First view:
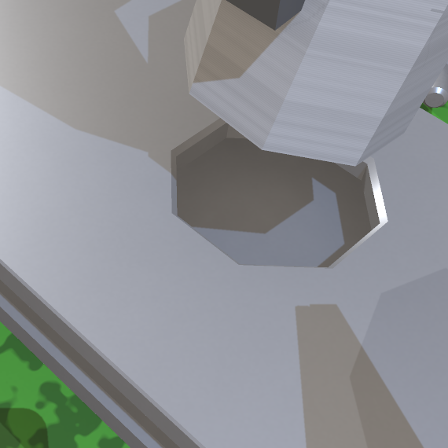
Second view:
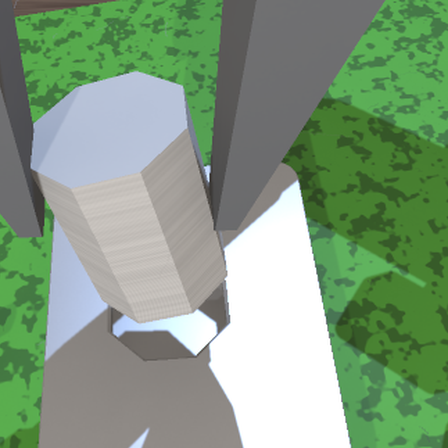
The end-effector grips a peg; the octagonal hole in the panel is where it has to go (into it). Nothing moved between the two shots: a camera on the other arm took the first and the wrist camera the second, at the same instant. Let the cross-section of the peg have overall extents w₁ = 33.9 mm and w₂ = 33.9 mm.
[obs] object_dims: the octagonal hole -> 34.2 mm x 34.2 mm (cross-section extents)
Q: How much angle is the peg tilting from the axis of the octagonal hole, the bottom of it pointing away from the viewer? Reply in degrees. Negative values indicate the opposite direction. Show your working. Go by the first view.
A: Bottom at (292, 85)
10 mm back along its center line: (317, 29)
If it were straight, that would be at (305, 30)
The difference has a component of 4.4 px away from the viewer
At about 4.11 px/mm, that's 4.4 / 4.11 = 1.1 mm
Its upper end leans asin(1.1 / 10) = 6° that way, so its bottom points toward the viewer
So: -6
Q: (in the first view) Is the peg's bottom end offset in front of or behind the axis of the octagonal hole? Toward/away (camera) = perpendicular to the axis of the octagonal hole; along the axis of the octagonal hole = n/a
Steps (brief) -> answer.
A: The first view: bottom at (292, 85), octagonal hole at (276, 184)
The second view: bottom at (162, 268), octagonal hole at (167, 305)
Let g be the gap along the axis, d the offset away from the first view's camera, and s the offset to the right in the first view
s ≈ -1.2 mm
In the first view it looks 15.3 mm out along the axis: 0.71 g + 0.7 d = 15.3
In the second view it looks 10.1 mm out along the axis: 0.54 g - 0.38 d + 0.75 s = 10.1
Solving: g = 20.9 mm, d = 0.7 mm
So: Behind
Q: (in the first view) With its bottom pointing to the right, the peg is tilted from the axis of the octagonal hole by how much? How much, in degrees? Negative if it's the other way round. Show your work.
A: Bottom at (292, 85)
10 mm back along its center line: (317, 29)
If it were straight, that would be at (305, 30)
The difference has a component of 11.9 px to the right
At about 6.99 px/mm, that's 11.9 / 6.99 = 1.7 mm
Its upper end leans asin(1.7 / 10) = 10° that way, so its bottom points to the left
So: -10
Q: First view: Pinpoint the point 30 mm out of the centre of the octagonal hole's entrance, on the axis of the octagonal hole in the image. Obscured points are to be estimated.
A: (311, 39)
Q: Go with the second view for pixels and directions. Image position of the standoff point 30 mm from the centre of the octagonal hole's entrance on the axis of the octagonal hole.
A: (159, 243)
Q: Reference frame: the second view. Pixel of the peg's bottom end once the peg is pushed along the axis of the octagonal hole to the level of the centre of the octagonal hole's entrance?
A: (168, 309)
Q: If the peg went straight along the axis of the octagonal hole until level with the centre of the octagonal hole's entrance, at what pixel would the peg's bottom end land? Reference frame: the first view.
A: (269, 180)
